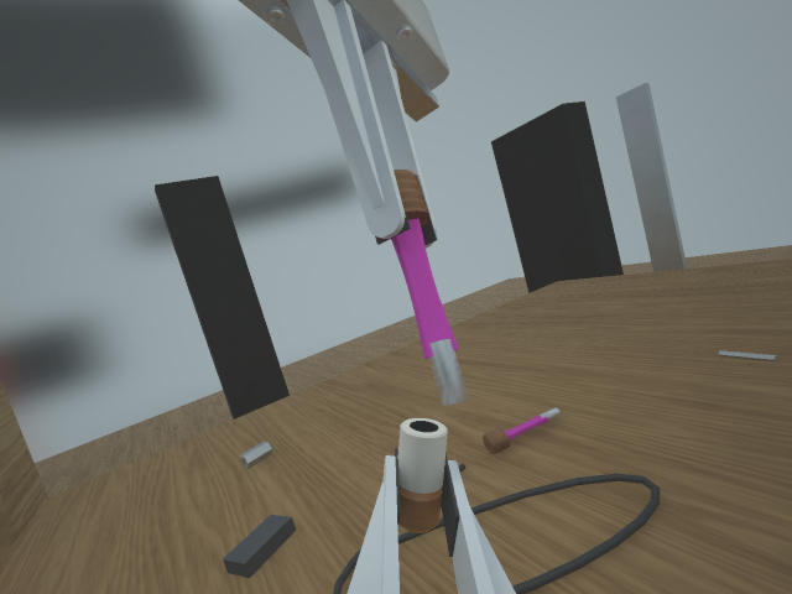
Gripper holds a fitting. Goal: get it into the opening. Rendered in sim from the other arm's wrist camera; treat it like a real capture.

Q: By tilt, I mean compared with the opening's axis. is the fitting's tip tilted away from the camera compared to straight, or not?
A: no
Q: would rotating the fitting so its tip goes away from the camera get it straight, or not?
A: yes
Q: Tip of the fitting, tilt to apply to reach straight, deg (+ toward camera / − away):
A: -17°
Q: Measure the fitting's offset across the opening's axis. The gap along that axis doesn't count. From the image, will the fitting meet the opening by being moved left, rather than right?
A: Yes
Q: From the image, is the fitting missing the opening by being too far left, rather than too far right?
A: No
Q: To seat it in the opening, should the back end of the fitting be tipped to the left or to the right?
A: right
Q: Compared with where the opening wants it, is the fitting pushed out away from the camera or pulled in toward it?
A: Pushed out
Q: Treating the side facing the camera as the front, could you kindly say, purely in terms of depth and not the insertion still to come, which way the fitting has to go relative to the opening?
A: Toward the front
